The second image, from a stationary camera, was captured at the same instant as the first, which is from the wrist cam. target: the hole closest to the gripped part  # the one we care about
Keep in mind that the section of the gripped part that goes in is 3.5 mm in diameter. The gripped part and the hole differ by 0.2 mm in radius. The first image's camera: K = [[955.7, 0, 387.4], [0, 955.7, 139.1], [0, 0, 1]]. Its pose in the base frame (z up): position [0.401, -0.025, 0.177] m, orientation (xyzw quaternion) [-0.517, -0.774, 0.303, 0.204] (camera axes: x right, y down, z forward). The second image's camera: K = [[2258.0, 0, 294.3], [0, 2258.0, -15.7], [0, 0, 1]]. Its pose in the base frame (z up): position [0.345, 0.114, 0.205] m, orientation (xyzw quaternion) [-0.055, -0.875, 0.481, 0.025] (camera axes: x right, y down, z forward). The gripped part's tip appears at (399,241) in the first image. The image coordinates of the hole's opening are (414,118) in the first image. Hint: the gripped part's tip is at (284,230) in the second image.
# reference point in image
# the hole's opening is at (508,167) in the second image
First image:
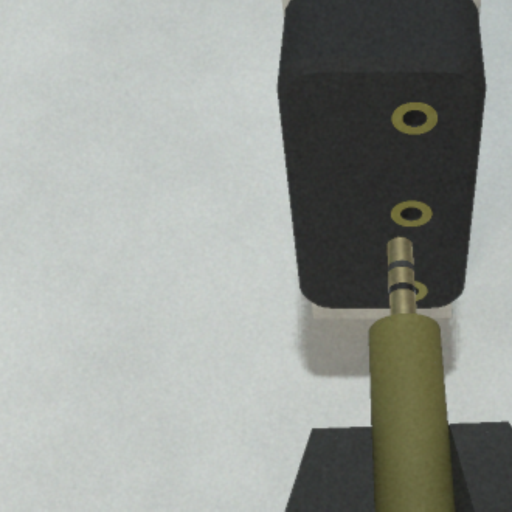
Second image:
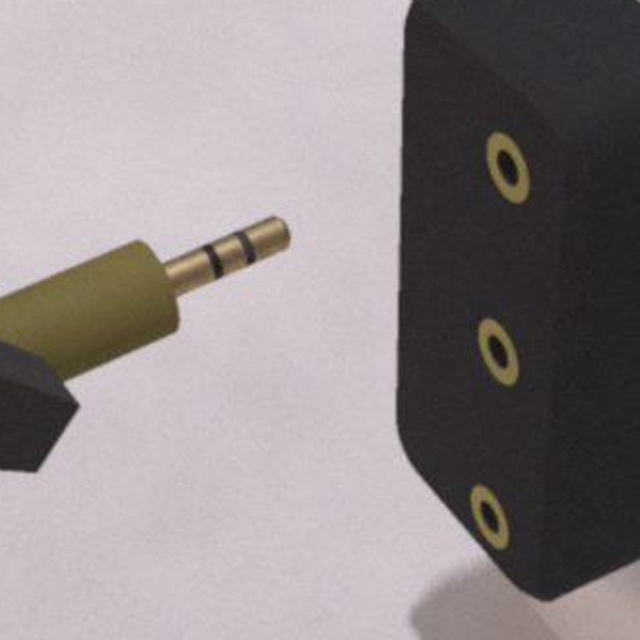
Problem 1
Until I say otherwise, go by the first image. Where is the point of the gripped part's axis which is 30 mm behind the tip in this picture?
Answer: (411,451)

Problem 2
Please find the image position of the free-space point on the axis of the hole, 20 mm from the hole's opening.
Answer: (418,219)

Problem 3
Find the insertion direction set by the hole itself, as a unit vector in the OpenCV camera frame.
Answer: [-0.01, -0.73, 0.68]

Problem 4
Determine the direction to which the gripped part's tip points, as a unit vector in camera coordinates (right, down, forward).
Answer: [-0.04, -0.76, 0.64]

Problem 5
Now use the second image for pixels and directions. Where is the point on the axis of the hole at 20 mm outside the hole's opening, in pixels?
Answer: (332,232)

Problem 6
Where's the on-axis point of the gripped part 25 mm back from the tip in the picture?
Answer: (48,332)

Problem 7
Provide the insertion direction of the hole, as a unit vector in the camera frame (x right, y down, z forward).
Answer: [0.87, -0.27, 0.41]

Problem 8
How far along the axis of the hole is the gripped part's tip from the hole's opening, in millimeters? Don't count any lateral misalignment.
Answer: 24 mm

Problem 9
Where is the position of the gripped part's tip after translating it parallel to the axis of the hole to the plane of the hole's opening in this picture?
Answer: (492,154)

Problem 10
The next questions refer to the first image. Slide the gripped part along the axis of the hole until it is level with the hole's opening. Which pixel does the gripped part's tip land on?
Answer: (397,119)

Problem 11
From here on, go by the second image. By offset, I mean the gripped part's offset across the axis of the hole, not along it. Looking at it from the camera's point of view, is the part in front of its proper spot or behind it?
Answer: behind

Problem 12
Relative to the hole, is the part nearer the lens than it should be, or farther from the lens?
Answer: Farther

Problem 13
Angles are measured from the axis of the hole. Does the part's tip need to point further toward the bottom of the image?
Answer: Yes

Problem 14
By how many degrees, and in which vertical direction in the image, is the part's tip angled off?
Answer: 3° up

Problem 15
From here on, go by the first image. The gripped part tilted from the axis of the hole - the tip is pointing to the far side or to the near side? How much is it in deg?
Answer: near side, 3°

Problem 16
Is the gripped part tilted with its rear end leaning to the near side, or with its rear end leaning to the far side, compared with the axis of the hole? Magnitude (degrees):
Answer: far side, 3°
